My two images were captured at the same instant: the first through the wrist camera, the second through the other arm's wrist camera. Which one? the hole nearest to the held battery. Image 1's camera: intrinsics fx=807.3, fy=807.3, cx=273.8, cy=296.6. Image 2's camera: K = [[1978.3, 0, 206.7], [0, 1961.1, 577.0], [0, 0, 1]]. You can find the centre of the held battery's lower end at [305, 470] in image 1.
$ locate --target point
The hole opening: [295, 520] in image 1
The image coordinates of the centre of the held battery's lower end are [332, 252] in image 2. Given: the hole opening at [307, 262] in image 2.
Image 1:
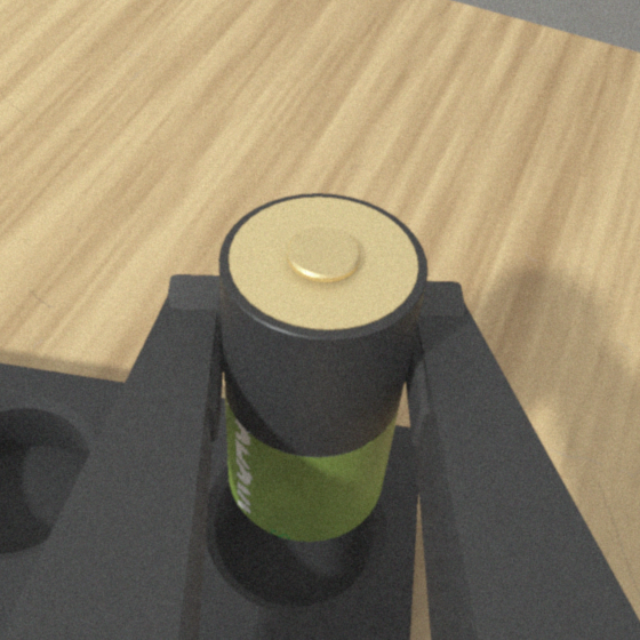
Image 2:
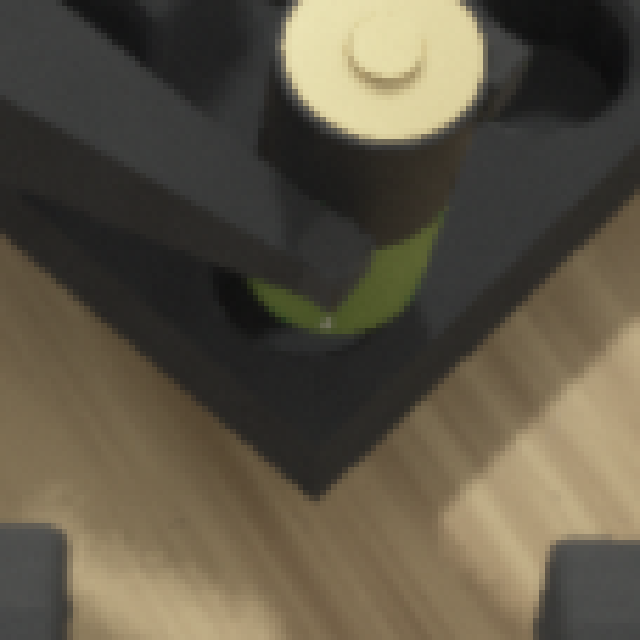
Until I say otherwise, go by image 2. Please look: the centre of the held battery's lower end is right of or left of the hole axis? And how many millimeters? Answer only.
Right, 3.5 mm
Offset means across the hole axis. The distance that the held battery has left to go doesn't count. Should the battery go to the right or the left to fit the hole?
It should go to the left.
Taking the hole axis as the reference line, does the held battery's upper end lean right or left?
Right
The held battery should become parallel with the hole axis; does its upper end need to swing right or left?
Left
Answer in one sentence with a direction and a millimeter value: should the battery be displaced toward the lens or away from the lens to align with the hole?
It should be displaced 3.7 mm away from the lens.
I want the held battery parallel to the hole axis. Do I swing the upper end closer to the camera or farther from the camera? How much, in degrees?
Farther, 3°
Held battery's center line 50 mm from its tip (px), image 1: [323, 257]
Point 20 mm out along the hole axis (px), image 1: [301, 470]
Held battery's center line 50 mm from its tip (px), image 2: [384, 51]
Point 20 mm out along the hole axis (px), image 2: [309, 188]
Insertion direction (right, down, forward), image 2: [0.03, 0.36, 0.93]
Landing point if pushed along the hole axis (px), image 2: [330, 285]
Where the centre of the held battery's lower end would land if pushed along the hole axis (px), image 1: [302, 493]
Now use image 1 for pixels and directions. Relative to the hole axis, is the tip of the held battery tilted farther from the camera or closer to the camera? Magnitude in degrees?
Closer, 6°
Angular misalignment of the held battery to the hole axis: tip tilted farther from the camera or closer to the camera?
Closer
